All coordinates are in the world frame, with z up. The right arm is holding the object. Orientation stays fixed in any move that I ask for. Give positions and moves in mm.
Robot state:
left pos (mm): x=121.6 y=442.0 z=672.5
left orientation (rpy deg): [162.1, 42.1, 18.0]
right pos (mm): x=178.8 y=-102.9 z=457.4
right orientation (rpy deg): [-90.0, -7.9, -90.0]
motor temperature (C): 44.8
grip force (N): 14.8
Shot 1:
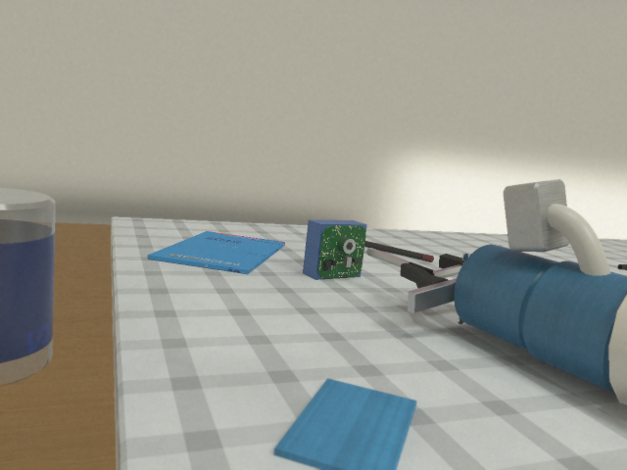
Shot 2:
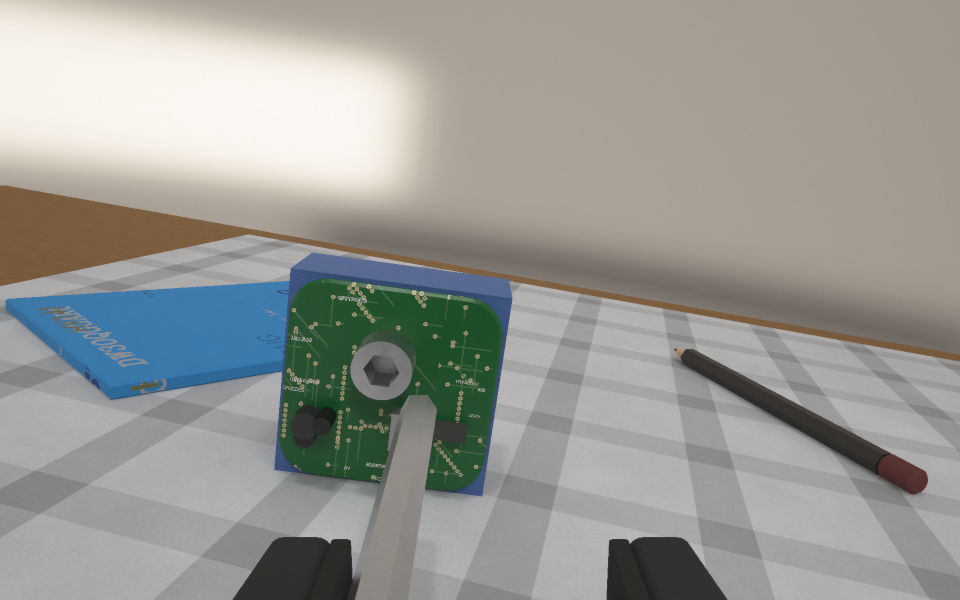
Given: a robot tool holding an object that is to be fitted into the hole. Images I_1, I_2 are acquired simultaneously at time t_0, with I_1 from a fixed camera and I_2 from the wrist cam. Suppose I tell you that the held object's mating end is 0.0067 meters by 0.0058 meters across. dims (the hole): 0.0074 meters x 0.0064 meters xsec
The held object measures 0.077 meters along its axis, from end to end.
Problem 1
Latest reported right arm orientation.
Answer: [-90.0, -7.9, -90.0]
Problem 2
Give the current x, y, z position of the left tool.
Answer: x=121.6 y=442.0 z=672.5
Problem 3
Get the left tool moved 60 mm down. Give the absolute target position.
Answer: x=121.6 y=442.0 z=612.5
